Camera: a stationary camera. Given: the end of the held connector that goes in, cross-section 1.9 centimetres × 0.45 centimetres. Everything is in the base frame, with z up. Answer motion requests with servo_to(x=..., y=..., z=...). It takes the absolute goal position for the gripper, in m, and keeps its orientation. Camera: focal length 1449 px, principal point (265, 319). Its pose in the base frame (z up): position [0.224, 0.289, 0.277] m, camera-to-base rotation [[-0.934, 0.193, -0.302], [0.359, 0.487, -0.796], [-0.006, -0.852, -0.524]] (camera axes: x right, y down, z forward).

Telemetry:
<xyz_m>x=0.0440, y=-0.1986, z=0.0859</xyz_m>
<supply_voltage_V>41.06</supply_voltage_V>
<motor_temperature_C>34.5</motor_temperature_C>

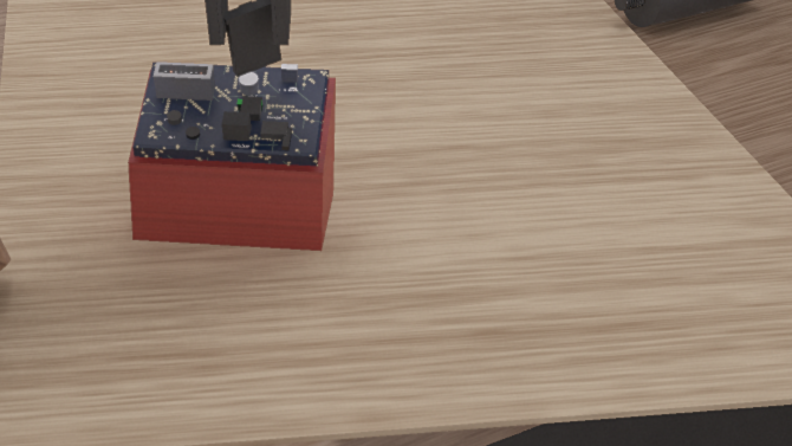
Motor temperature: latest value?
34.5 C

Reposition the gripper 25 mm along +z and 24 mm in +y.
servo_to(x=0.0440, y=-0.1746, z=0.1109)
